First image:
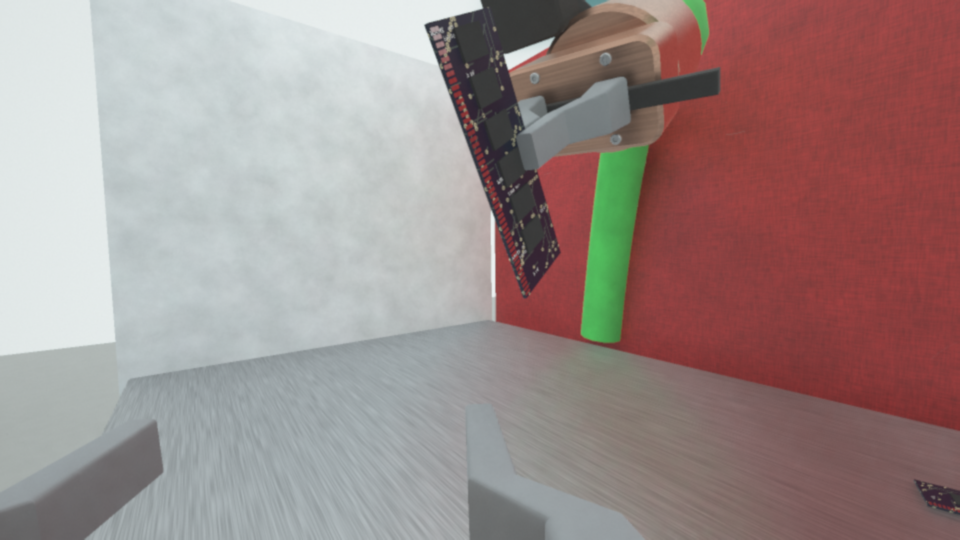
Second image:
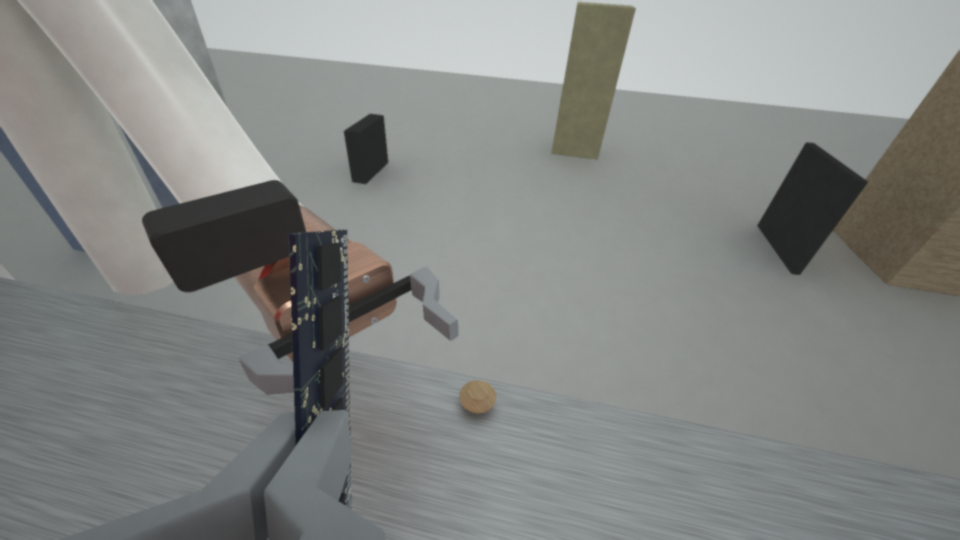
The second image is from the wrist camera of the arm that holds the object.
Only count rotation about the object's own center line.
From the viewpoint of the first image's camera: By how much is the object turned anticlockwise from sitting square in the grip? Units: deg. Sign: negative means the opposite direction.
3
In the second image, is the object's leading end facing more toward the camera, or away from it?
Away
